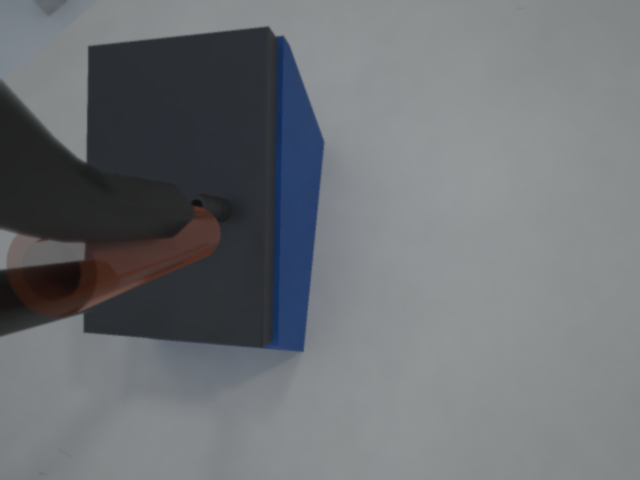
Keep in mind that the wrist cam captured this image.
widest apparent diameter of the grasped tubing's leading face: 53 px
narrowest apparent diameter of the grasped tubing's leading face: 49 px
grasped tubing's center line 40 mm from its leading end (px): (69, 265)
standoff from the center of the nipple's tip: 1.23 cm
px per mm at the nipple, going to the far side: 3.4
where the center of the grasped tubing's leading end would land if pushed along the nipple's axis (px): (220, 233)
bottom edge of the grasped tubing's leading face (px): (194, 258)

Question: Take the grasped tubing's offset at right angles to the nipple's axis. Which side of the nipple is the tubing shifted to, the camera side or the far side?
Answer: The camera side, 7.8 mm.

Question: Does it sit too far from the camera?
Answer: No.

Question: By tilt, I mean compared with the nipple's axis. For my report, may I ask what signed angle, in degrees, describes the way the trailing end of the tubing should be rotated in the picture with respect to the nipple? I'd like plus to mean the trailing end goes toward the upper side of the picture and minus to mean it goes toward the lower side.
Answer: +7°
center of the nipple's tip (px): (196, 206)
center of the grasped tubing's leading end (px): (195, 232)

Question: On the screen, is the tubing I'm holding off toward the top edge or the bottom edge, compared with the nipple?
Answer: bottom

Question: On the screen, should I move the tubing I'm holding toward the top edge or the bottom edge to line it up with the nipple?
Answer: top
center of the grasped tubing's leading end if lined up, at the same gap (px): (168, 201)
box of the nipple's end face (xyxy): [186, 195, 206, 217]
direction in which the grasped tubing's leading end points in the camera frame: [0.10, -0.13, 0.99]
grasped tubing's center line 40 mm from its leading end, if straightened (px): (34, 226)

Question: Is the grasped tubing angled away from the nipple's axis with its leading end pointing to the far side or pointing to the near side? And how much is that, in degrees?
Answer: far side, 8 deg

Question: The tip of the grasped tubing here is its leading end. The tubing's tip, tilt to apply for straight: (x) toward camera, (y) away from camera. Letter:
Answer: x
